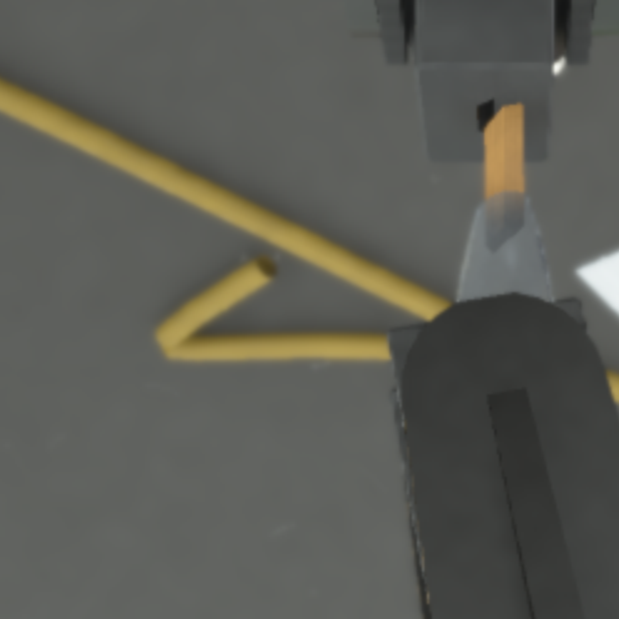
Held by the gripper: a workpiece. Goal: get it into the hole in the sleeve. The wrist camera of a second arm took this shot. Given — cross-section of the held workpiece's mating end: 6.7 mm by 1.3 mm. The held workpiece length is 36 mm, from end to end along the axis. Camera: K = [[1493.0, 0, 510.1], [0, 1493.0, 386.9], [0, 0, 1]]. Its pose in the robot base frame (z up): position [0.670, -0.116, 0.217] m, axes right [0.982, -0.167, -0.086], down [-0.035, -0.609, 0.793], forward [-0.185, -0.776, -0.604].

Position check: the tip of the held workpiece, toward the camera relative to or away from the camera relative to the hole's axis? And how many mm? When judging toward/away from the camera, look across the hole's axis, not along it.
toward, 0.7 mm

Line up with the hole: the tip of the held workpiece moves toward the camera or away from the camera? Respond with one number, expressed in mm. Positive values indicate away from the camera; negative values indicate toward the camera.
0.7

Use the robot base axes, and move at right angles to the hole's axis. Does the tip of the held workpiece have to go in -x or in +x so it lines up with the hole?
-x

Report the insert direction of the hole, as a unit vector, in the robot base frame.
[-0.03, 0.33, -0.94]

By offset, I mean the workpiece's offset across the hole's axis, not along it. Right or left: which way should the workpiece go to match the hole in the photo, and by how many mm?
Left, 1.4 mm

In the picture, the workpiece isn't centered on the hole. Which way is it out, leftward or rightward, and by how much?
Rightward, 1.4 mm

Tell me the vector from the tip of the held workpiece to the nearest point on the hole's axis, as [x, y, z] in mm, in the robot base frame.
[-1.5, -0.4, -0.1]

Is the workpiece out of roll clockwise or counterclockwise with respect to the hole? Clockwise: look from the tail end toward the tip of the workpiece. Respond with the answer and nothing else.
clockwise
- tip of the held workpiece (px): (500, 118)
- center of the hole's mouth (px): (485, 118)
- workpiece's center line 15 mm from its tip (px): (502, 273)
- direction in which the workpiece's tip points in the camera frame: [-0.01, -0.95, 0.32]
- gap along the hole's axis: 0.3 mm
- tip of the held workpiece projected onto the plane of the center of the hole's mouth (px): (500, 115)
